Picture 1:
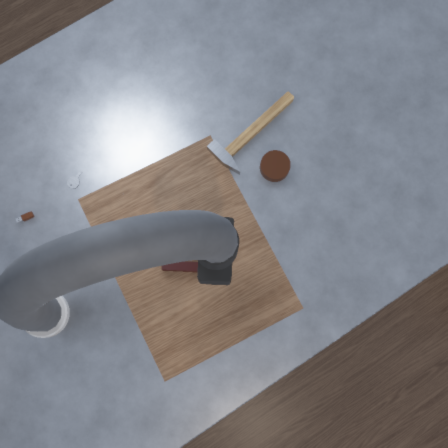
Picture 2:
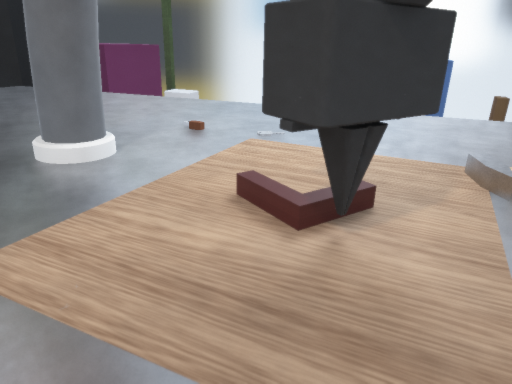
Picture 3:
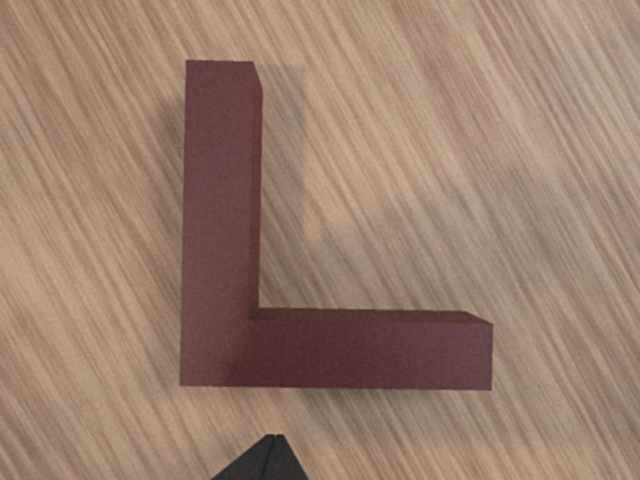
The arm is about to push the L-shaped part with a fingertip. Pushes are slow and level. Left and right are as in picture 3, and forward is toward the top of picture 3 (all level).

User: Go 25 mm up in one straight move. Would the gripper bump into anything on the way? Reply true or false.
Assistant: false
